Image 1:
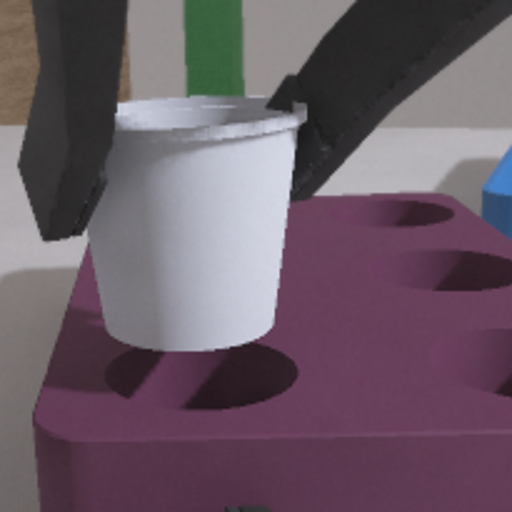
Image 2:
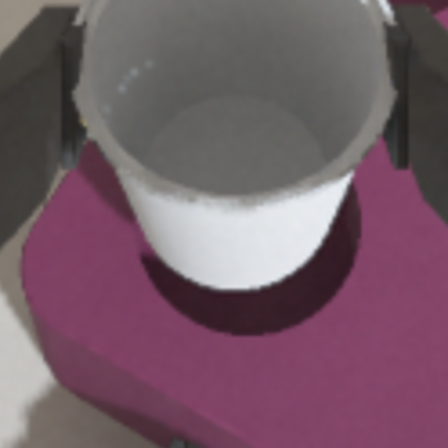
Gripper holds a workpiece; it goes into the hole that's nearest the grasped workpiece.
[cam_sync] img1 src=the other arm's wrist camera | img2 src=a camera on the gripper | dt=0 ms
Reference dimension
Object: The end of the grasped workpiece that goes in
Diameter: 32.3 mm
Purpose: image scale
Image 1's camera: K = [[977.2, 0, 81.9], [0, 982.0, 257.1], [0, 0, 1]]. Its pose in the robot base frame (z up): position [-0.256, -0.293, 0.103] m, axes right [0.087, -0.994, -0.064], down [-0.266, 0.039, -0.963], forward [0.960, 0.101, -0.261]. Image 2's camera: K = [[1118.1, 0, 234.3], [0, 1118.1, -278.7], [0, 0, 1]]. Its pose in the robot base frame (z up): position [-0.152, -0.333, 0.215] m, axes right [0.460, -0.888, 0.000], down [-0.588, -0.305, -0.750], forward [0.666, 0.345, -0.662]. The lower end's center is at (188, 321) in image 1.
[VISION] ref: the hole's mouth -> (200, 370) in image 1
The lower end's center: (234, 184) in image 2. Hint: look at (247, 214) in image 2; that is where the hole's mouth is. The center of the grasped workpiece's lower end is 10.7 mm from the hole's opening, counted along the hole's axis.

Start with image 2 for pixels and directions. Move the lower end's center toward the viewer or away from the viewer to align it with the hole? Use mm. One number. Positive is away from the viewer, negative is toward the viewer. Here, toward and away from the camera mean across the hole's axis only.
0.1
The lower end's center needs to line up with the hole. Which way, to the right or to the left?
right
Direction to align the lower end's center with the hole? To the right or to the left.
right
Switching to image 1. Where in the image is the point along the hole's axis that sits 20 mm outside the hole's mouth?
(196, 273)
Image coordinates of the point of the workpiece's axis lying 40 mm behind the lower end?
(181, 113)
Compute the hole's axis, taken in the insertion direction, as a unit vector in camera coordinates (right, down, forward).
[0.06, 0.96, 0.26]
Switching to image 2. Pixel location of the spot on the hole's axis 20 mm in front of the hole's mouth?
(248, 155)
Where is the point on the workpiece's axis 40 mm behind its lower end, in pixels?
(234, 46)
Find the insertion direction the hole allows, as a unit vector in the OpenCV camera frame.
[0.00, 0.75, 0.66]
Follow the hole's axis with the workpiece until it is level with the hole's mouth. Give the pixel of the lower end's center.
(234, 215)
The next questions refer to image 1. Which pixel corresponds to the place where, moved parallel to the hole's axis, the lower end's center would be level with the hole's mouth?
(190, 372)
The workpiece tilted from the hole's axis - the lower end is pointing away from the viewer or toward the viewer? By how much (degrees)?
0°
